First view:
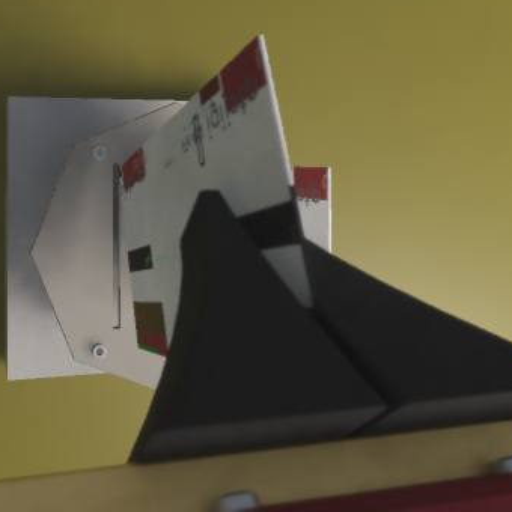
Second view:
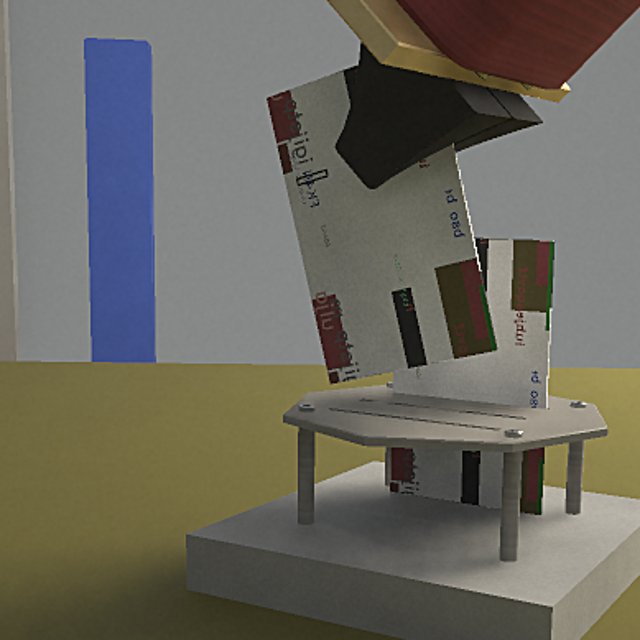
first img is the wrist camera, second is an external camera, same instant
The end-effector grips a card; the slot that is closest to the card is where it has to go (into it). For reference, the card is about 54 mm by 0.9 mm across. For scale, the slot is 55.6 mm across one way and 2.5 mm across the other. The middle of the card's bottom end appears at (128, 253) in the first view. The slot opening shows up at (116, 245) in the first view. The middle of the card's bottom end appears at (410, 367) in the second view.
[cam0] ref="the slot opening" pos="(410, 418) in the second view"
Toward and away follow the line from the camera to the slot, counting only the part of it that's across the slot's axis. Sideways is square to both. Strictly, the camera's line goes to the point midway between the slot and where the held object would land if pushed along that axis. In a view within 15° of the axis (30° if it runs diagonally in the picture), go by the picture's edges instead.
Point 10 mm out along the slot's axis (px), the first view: (125, 251)
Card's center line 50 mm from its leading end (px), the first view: (194, 234)
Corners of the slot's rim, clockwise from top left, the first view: (112, 163), (119, 163), (120, 328), (112, 329)
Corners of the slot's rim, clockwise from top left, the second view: (325, 409), (330, 408), (501, 428), (497, 430)
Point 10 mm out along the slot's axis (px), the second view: (411, 384)
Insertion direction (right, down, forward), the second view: [-0.03, 0.99, 0.16]
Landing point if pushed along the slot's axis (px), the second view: (409, 419)
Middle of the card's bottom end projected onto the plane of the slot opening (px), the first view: (115, 245)

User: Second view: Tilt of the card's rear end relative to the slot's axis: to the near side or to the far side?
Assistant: Far side

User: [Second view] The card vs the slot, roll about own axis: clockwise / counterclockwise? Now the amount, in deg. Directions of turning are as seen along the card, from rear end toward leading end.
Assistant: Counterclockwise, 2°

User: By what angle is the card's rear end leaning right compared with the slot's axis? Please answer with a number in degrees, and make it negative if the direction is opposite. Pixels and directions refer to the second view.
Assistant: -14

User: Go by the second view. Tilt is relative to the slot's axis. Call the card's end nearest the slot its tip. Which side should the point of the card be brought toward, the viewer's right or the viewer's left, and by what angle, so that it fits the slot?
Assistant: The viewer's left, 14°

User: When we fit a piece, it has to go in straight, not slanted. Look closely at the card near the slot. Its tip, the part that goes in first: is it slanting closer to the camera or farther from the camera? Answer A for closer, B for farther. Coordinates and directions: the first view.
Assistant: B

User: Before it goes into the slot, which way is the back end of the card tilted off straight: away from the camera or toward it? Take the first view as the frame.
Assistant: The back end is tilted 9° toward the camera.
